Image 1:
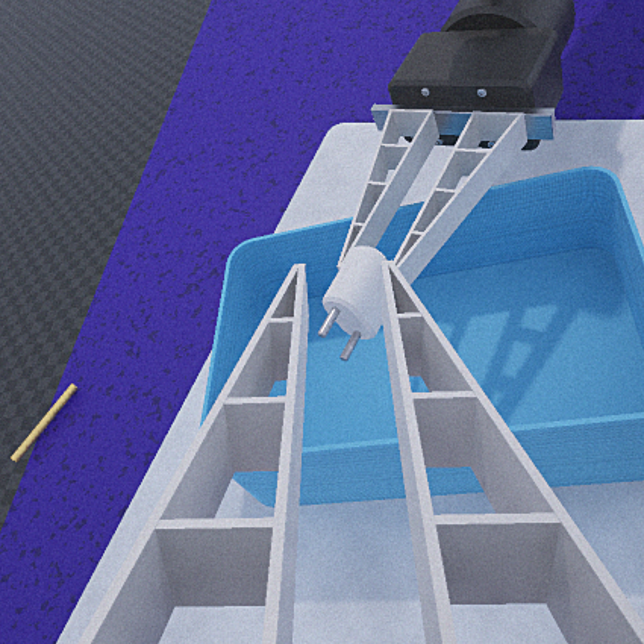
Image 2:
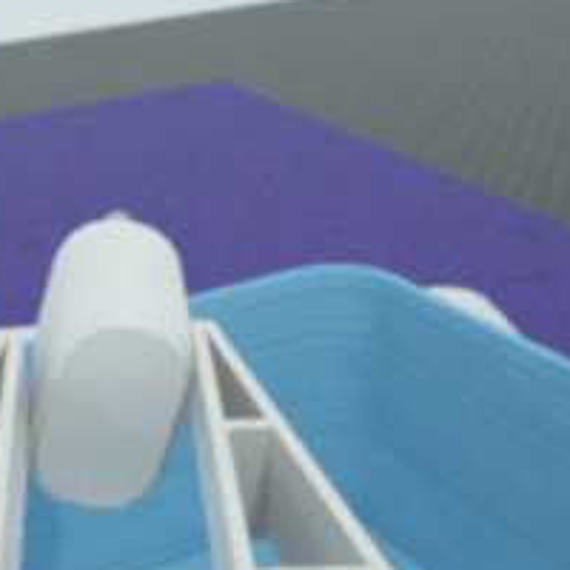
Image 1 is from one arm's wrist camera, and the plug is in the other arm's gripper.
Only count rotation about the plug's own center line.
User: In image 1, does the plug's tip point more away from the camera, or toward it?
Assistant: toward
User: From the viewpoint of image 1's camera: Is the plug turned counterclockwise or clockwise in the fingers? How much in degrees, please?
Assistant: 17° counterclockwise
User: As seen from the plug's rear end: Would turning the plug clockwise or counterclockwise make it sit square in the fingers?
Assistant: counterclockwise
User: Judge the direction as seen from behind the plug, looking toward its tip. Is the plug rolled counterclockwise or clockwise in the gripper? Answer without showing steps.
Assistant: clockwise
